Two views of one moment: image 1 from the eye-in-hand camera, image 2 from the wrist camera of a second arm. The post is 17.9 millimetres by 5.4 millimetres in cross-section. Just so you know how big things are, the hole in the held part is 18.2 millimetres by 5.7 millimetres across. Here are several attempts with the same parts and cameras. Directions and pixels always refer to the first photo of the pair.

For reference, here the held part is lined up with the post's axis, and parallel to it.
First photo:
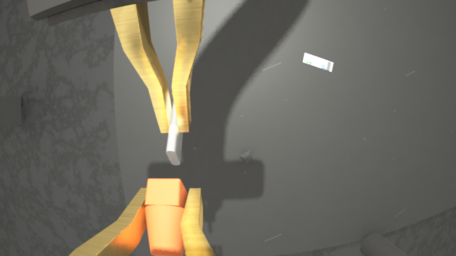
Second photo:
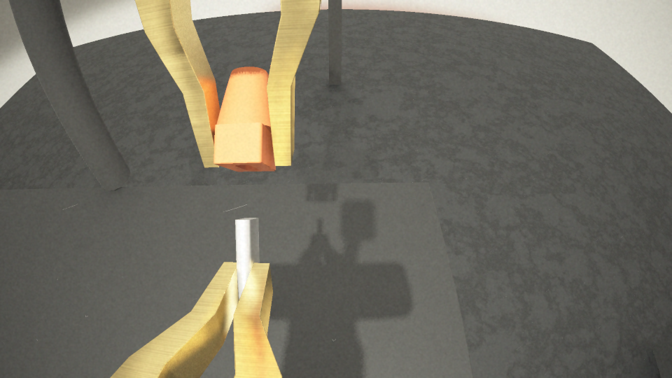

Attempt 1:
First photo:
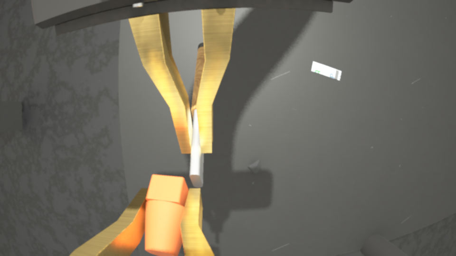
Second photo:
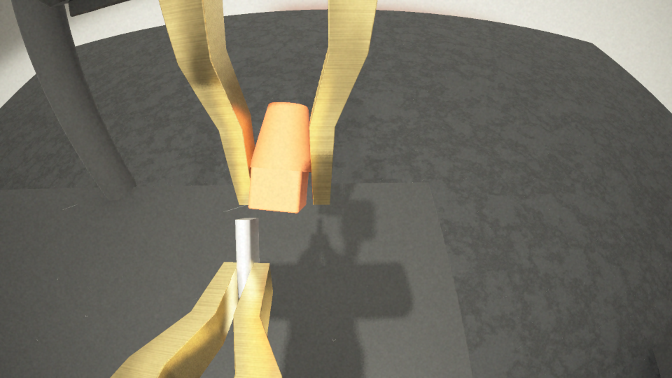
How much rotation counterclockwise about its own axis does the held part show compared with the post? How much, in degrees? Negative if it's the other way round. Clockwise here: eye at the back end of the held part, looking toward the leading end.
0

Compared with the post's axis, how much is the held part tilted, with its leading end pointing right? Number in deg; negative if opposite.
7

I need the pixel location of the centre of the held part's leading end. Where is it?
(173, 188)

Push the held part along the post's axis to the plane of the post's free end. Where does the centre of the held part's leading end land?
(174, 181)

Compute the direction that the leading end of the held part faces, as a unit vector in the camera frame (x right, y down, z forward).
[0.07, -0.75, 0.66]

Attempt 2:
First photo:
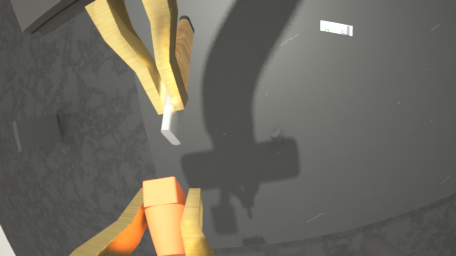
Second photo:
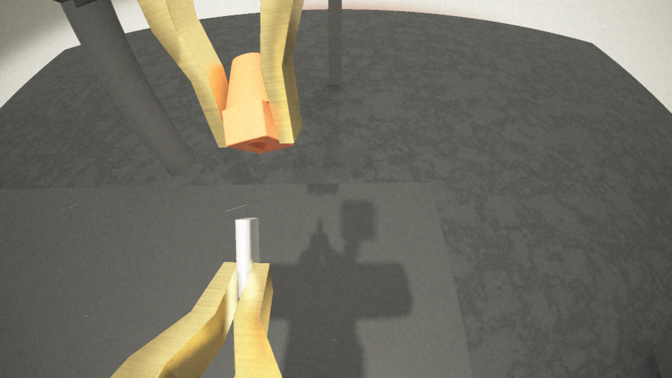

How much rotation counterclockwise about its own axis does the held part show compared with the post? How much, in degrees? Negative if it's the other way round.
-13

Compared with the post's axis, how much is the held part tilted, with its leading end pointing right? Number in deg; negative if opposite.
-8

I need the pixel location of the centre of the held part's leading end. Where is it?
(166, 189)

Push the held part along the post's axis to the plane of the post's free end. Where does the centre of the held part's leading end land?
(169, 144)

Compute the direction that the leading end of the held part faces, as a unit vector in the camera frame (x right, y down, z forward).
[-0.20, -0.80, 0.57]

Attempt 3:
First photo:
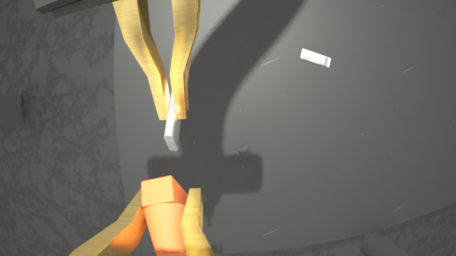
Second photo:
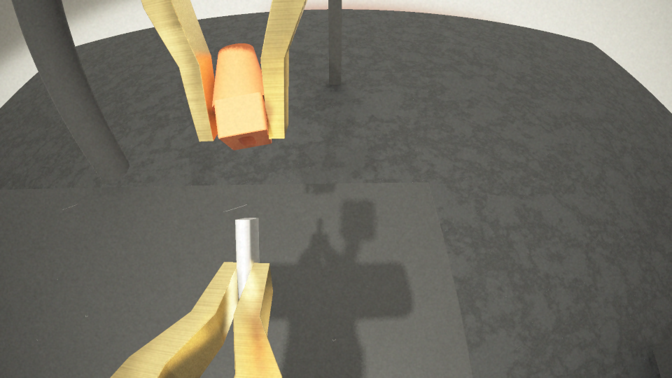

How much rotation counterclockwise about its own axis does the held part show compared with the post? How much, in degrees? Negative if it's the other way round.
6

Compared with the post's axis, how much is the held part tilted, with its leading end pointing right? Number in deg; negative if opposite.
-8

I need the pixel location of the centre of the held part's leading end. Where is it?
(166, 189)

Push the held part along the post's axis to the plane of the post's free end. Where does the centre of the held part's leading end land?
(170, 143)

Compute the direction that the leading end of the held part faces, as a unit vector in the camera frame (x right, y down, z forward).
[-0.20, -0.78, 0.59]
